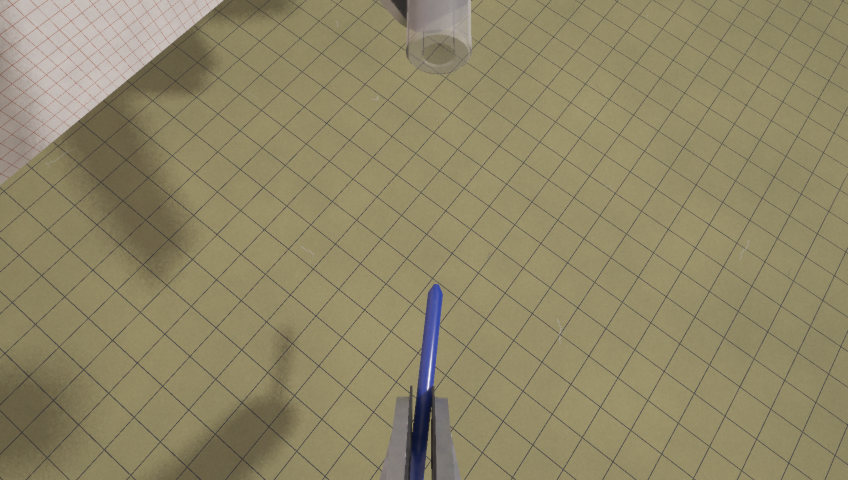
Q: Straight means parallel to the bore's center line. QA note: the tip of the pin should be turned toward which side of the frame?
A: Left

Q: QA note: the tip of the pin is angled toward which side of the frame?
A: Right

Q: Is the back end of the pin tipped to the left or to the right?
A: left

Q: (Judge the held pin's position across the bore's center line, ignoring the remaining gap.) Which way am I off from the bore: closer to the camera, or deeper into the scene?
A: Deeper into the scene.

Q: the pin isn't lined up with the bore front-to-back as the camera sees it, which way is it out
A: back, away from the camera

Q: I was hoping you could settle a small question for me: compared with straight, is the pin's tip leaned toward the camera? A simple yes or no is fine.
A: Yes

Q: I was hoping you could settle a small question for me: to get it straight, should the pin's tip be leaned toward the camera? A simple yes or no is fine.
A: No
